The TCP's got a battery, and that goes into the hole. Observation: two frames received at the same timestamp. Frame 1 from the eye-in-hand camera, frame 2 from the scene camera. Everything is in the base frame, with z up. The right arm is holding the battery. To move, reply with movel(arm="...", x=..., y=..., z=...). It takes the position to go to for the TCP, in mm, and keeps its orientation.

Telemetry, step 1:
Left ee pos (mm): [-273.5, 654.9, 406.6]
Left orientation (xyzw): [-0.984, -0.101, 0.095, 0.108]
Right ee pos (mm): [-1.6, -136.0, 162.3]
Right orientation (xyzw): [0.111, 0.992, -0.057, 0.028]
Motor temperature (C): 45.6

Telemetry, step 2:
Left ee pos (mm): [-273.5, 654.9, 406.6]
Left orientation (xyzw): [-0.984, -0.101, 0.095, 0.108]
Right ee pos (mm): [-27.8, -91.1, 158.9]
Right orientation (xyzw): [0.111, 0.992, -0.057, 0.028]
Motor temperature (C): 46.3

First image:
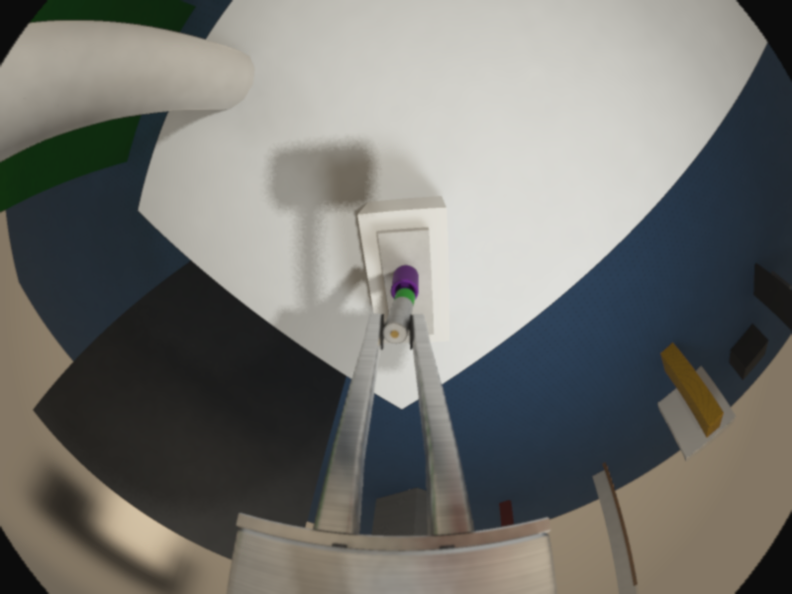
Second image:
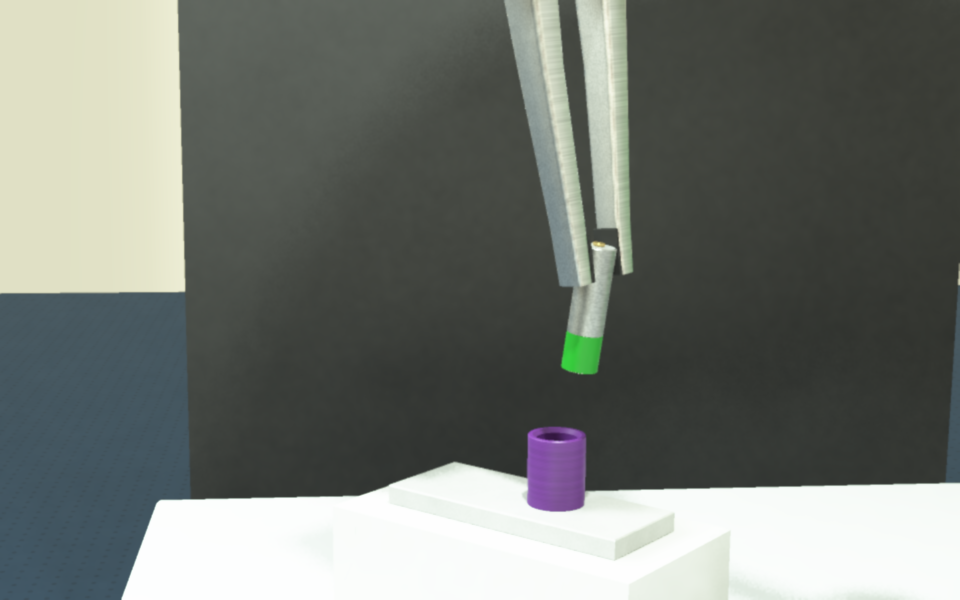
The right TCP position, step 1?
[-1.6, -136.0, 162.3]
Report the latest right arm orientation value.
[0.111, 0.992, -0.057, 0.028]
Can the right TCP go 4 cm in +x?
movel(arm="right", x=12.2, y=-91.1, z=158.9)
